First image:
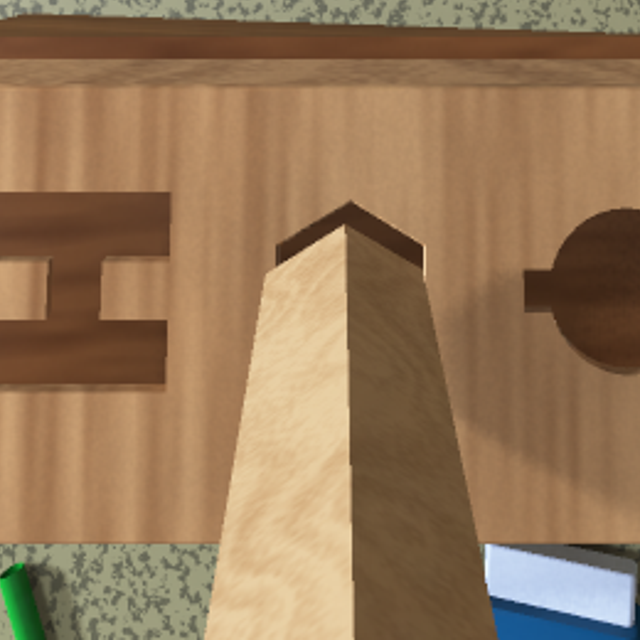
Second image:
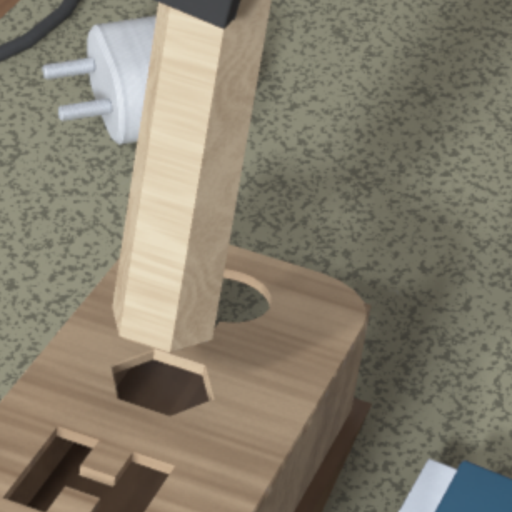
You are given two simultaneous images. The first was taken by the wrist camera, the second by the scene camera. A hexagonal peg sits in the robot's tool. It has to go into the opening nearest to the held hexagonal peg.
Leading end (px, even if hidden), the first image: [344, 316]
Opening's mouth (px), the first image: [350, 291]
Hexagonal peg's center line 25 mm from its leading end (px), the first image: [345, 405]
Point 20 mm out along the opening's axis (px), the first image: [341, 350]
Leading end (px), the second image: [161, 327]
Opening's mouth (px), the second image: [162, 381]
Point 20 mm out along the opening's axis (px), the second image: [172, 308]
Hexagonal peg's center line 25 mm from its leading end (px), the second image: [177, 229]
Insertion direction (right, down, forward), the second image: [-0.13, 0.88, 0.46]
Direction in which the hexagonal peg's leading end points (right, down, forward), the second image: [-0.15, 0.91, 0.39]
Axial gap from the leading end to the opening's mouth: 14.2 mm
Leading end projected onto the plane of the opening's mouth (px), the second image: [154, 379]
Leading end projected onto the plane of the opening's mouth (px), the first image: [350, 277]
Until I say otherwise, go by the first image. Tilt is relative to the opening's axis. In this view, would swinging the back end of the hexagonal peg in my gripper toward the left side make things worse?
No
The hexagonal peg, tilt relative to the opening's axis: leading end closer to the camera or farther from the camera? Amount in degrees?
1° farther
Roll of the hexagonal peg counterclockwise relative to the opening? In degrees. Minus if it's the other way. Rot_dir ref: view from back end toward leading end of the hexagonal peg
0
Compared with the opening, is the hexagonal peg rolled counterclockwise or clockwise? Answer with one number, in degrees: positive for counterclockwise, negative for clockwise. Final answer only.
0
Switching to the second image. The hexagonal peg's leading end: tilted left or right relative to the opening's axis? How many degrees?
1° left
